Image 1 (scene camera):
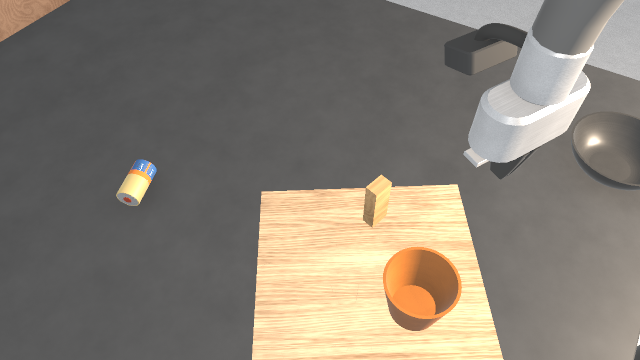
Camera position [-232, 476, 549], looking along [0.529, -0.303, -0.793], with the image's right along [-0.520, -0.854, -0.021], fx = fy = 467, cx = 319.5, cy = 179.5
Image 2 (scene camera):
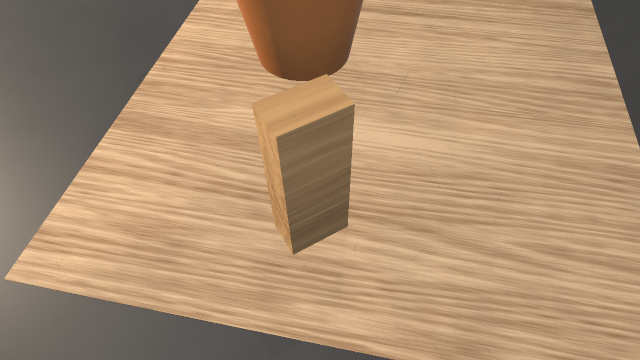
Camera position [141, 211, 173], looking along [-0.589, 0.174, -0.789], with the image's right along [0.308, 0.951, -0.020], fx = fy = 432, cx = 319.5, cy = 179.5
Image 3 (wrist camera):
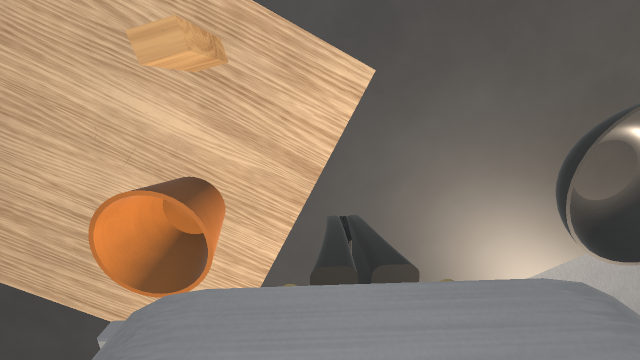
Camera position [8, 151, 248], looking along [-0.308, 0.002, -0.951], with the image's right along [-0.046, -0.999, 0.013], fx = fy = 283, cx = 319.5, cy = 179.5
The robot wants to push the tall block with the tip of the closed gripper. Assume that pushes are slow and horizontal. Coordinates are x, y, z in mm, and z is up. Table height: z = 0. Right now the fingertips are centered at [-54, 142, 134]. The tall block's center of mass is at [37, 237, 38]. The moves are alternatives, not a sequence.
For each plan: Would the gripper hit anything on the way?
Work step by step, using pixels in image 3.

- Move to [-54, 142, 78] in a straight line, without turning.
Path of the gripper's tip: [342, 232] to [334, 189]
Height above the table: 134 mm to 78 mm
Nothing is in the way.
Answer: No

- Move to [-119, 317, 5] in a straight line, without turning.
Path of the gripper's tip: [342, 232] to [149, 236]
Height above the table: 134 mm to 5 mm
After 111 mm, a finger hits the cup at [210, 237].
Answer: Yes
